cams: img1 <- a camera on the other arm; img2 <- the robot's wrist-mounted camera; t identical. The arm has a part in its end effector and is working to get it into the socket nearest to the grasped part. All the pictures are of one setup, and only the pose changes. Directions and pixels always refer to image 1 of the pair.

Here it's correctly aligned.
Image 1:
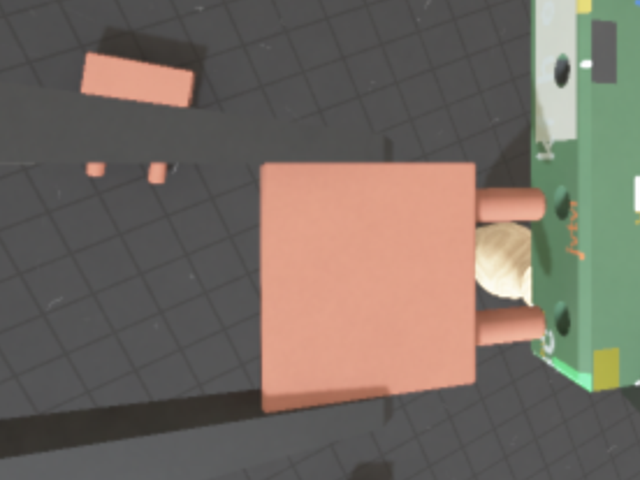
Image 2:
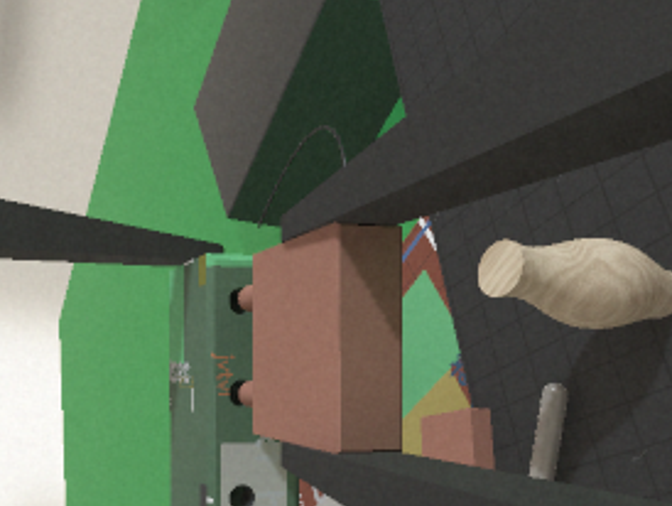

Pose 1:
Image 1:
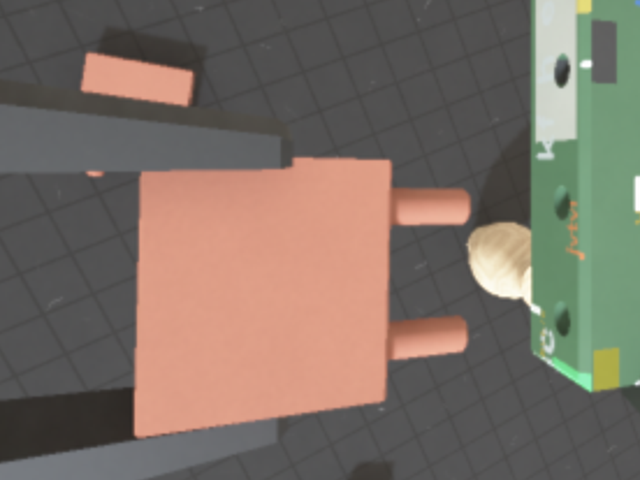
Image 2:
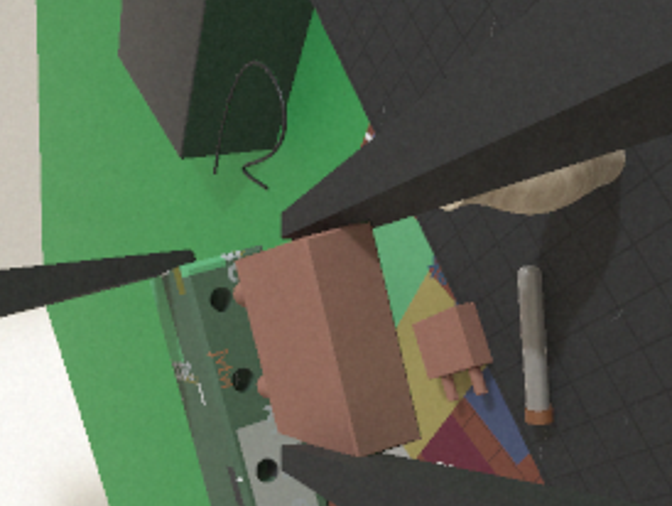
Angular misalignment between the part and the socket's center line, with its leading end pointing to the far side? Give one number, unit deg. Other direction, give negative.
4
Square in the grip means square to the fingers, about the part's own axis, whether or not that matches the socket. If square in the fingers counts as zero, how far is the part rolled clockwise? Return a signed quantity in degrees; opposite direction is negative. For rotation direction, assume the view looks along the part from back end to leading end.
-16
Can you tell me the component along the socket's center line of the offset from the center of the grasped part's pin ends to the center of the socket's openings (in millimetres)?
18 mm

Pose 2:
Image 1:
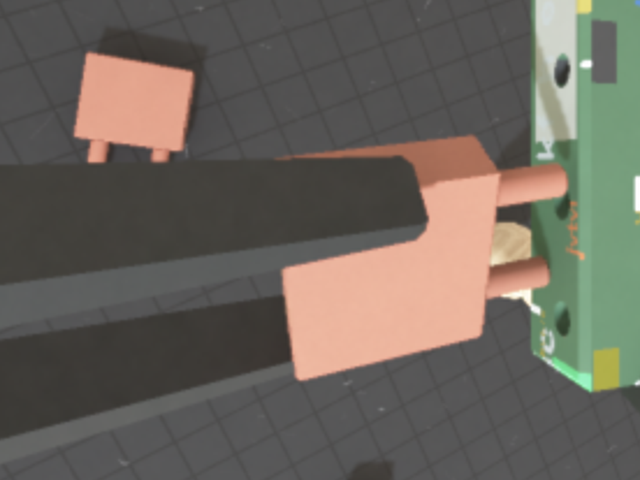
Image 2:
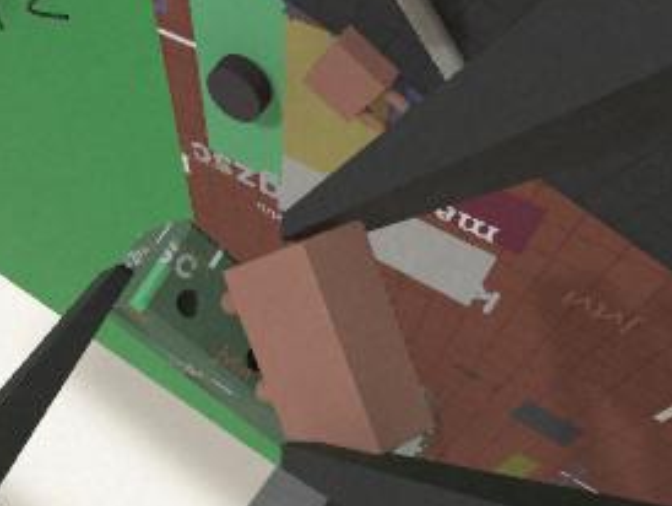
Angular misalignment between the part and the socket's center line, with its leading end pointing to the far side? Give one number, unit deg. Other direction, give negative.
-1
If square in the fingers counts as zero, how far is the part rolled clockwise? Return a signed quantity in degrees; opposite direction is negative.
-23
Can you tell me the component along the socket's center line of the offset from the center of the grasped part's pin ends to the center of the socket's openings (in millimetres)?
1 mm
